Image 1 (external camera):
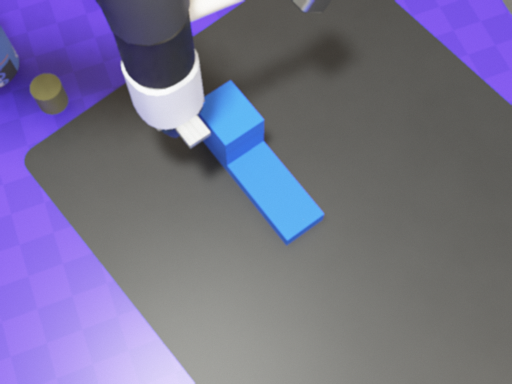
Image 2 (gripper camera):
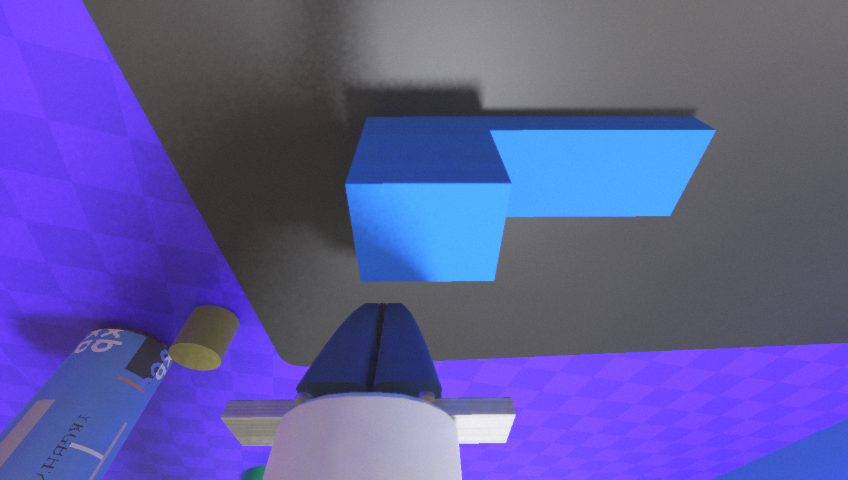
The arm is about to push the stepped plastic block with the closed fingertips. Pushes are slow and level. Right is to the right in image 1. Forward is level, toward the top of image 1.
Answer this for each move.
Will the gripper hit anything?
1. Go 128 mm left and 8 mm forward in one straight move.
No.
